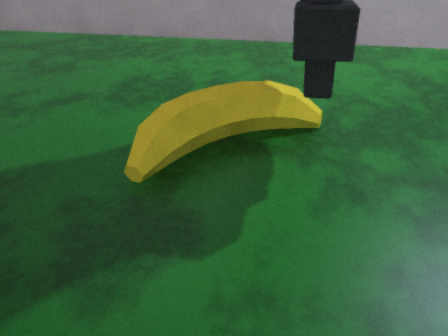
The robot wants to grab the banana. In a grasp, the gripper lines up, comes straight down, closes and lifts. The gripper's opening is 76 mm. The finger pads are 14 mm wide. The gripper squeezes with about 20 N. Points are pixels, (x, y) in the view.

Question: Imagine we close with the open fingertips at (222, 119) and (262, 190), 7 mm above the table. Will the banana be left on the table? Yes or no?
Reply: Yes
